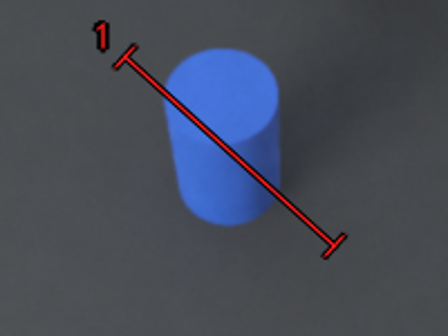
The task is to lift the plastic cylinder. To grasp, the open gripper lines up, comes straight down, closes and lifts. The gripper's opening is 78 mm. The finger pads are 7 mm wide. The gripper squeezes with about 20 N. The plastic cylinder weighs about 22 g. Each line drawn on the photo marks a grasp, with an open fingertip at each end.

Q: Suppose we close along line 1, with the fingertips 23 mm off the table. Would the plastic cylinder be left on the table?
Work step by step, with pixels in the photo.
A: Open fingertips: [125, 56] and [334, 245]
Way in: clear.
The fingers overlap it by 18 mm from their tips.
Width at the pads: 27 mm
Once gripped, the pads press on it head-on.
Weight: about 22 g
Center of mass: [225, 140], 3 mm horizontally from the middle of where it's gripped
The pads can hold that.
Answer: No
